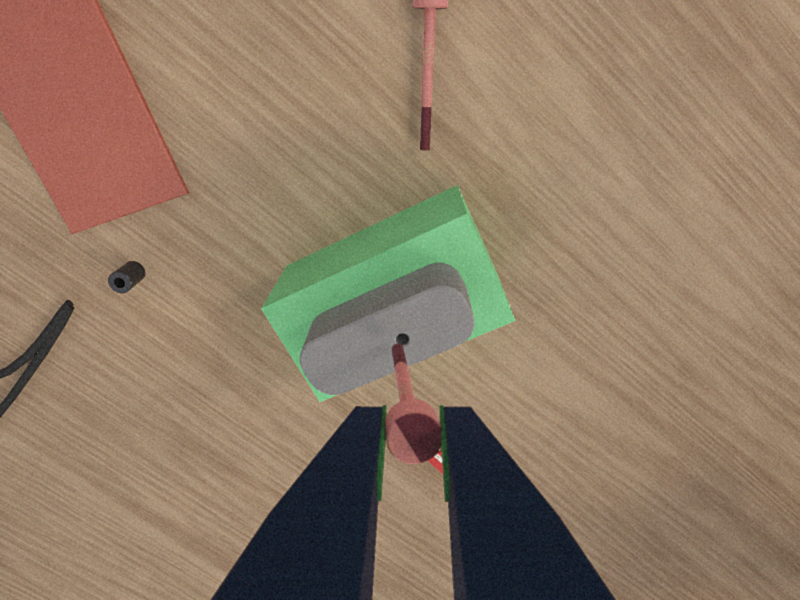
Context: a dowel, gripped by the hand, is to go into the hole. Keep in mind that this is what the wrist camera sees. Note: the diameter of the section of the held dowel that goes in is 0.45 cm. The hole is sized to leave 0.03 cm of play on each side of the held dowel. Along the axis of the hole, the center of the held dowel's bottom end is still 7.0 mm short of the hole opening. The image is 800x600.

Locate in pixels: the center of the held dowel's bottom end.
(397, 349)
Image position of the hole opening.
(402, 339)
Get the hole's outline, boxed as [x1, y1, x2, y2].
[395, 333, 409, 345]
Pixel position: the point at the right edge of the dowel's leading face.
(403, 349)
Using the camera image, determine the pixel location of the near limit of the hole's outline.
(402, 333)
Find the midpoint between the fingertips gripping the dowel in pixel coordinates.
(413, 413)
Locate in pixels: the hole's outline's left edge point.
(395, 339)
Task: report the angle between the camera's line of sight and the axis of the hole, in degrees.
27°
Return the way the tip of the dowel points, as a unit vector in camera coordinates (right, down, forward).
[-0.07, -0.26, 0.96]
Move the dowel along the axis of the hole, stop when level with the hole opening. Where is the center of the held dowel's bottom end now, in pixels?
(398, 340)
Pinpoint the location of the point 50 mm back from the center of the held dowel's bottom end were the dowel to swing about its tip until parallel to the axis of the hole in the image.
(393, 431)
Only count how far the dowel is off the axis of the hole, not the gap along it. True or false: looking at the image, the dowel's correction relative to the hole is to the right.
True
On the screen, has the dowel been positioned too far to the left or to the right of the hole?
It has been positioned too far to the left.
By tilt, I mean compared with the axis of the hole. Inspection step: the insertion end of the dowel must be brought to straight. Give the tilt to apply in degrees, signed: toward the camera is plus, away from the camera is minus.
8°
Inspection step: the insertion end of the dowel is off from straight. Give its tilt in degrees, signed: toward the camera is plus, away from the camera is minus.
-8°
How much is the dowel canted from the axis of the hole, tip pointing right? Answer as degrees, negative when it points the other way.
-5
